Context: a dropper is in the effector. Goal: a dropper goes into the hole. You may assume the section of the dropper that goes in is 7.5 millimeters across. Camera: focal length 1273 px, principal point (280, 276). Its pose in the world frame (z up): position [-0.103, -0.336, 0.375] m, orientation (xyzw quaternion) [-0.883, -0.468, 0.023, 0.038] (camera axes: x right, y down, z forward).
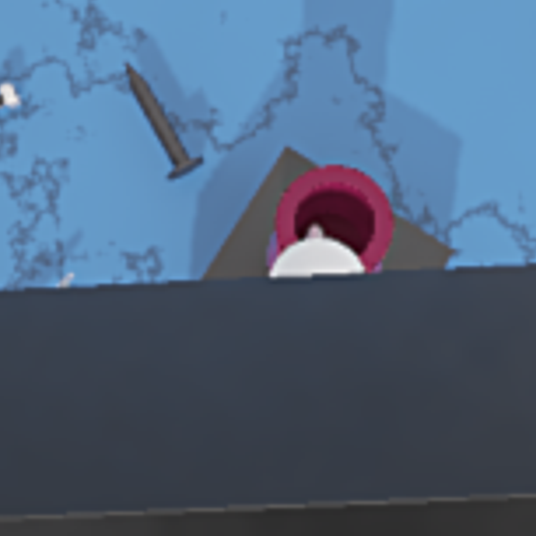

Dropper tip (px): (314, 230)
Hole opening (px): (334, 223)
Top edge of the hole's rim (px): (334, 182)
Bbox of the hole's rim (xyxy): [293, 182, 375, 263]
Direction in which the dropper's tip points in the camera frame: [0.02, -0.22, 0.98]
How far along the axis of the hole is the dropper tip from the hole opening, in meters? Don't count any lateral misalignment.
Unclear when looking along the axis: roughly 0.0000 to 0.0240 m. A side view would settle it.
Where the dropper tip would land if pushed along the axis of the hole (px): (312, 244)
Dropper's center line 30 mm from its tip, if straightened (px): (319, 204)
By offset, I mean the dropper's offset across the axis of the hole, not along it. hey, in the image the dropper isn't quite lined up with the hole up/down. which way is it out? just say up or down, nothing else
down
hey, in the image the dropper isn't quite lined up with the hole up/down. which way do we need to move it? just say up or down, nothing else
up
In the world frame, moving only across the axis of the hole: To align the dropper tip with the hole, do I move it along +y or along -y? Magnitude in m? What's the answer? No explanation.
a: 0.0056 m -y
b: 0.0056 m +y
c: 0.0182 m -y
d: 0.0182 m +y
b
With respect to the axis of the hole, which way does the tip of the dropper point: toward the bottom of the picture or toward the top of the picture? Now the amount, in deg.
Up, 18°
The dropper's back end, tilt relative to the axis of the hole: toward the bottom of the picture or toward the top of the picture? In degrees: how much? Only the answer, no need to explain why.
Down, 18°
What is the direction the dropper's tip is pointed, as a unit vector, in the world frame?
[-0.24, 0.18, -0.95]
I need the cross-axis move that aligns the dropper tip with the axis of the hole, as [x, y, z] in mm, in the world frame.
[-1.0, 5.6, 0.0]
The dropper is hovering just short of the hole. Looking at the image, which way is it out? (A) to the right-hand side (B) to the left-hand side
B
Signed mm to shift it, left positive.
-4.1 mm
